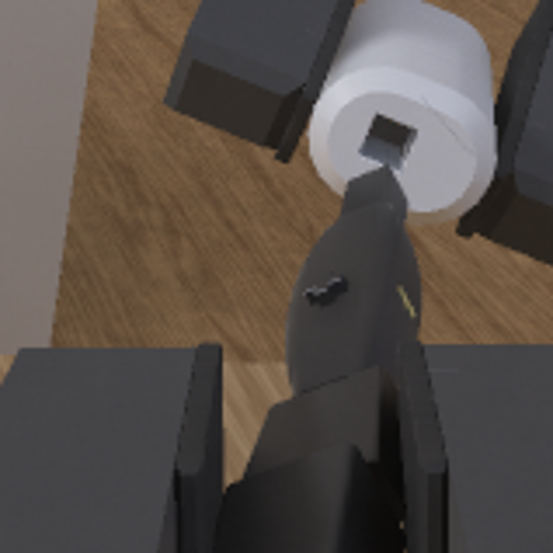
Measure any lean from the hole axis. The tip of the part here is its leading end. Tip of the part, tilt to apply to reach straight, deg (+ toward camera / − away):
-8°

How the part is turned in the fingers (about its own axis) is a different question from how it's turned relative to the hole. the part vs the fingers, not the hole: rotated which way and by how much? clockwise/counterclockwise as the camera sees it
counterclockwise, 26°

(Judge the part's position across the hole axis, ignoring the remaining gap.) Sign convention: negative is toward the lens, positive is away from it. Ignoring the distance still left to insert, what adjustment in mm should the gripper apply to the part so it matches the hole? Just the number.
-2.0

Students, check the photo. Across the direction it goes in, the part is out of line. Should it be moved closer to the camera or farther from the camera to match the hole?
Closer

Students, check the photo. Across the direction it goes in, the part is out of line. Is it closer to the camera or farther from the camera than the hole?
Farther
